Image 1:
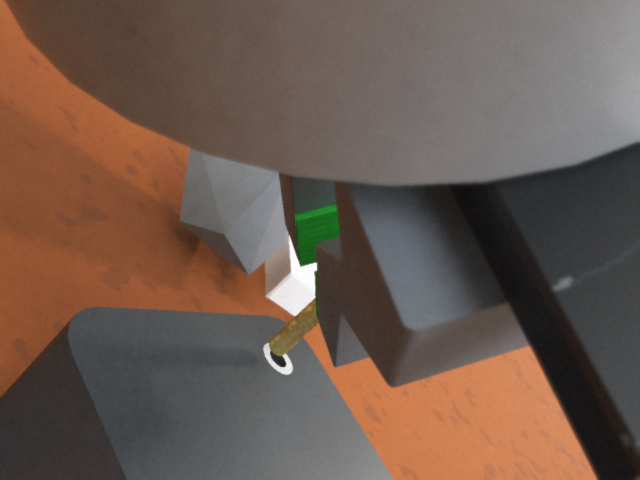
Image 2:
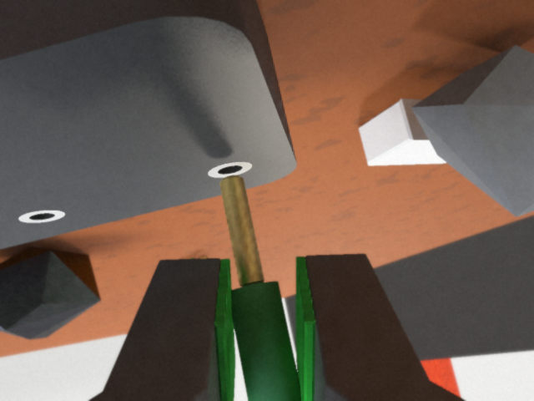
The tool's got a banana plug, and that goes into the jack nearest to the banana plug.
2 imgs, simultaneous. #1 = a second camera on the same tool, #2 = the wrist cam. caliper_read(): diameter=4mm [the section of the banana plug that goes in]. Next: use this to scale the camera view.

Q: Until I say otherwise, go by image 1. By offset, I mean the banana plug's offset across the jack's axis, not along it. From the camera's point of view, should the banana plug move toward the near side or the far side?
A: Toward the far side.
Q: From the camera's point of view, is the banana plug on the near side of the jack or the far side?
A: The near side.
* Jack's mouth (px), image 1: (278, 358)
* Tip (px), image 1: (274, 349)
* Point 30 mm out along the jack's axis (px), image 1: (384, 261)
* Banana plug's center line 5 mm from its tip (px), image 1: (291, 333)
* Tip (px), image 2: (230, 177)
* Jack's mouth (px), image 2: (230, 169)
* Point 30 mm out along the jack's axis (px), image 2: (265, 348)
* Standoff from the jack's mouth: 2.5 mm
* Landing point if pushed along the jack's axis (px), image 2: (228, 163)
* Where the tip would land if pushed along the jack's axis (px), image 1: (266, 357)
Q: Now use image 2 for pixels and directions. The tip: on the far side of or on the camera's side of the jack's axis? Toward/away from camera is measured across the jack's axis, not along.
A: Camera's side
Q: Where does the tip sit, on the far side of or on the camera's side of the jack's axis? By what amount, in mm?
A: Camera's side, 3.6 mm
